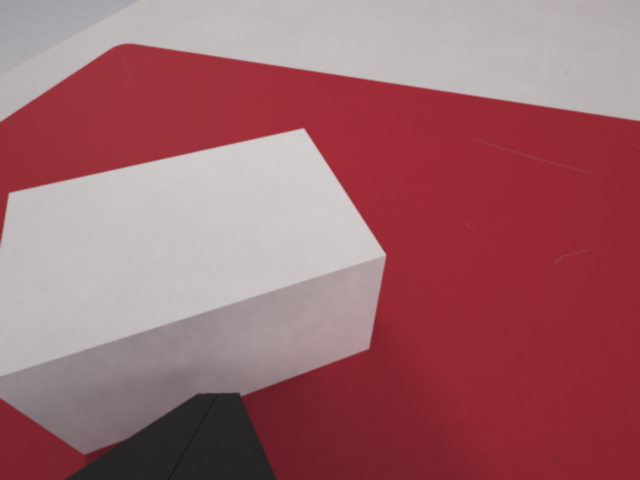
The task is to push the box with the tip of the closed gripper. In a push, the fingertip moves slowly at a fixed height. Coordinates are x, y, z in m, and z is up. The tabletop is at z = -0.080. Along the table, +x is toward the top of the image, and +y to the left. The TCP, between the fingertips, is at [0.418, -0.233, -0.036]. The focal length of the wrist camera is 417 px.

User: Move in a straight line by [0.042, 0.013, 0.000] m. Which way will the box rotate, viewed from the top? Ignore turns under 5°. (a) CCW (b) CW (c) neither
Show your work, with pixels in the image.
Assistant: The push goes from [221, 419] to [199, 274].
In the image, it goes mostly up.
The center of mass is at [203, 277]. Projected to the push's height, it's at [192, 245].
The push's line passes through the center of mass.
Pushing up, through the center of mass, slides it with almost no turn.
Answer: c

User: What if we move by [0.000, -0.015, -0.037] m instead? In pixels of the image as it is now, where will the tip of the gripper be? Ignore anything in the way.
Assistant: [292, 462]

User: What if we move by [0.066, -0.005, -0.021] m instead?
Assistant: [271, 257]

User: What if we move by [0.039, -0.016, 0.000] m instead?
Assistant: [295, 282]

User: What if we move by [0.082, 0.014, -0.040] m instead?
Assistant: [236, 256]

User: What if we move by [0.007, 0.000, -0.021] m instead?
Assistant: [238, 420]
